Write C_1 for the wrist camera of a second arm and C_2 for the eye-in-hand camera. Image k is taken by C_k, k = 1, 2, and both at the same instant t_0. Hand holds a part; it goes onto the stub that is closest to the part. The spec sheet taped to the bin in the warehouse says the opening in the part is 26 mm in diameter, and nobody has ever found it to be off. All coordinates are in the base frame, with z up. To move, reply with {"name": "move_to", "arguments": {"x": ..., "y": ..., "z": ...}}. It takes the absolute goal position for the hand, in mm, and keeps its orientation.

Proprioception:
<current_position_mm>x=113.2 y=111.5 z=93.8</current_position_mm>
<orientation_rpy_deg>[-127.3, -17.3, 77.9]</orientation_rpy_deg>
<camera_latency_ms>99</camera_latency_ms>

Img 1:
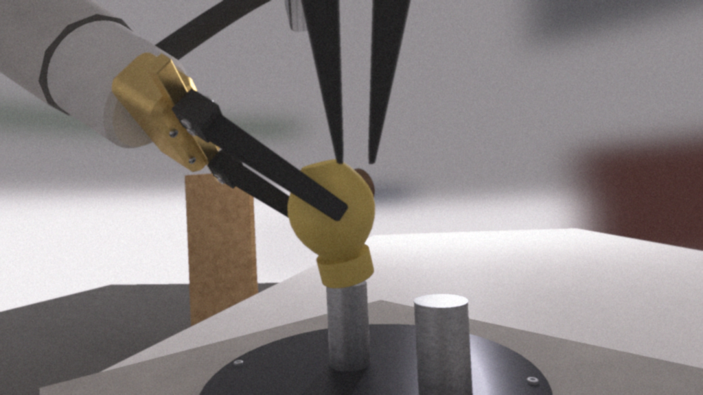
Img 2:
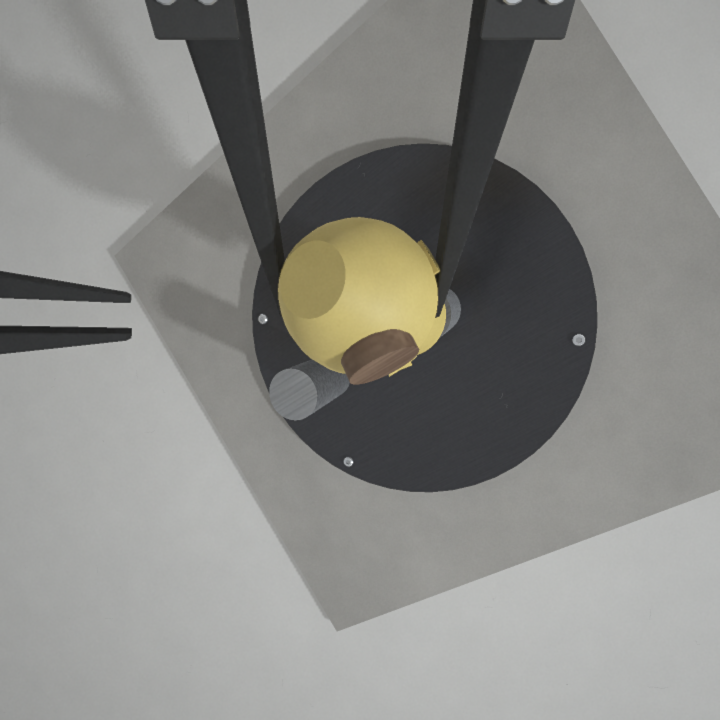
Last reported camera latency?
99 ms
